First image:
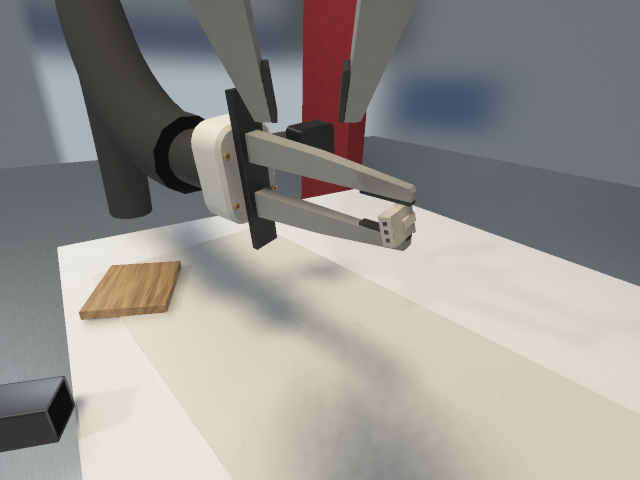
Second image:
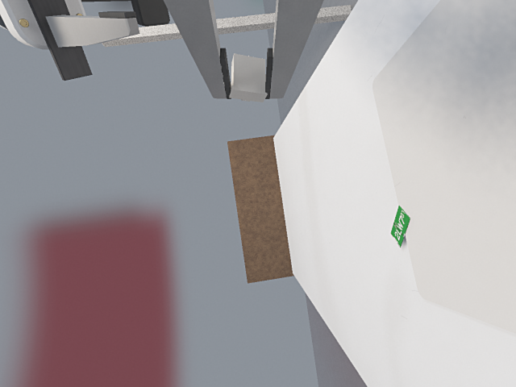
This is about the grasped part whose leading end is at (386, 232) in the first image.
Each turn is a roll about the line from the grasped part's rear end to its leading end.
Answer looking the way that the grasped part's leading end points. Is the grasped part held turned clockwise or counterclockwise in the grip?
clockwise

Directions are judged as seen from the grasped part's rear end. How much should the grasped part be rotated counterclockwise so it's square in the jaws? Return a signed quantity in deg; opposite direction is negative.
+14
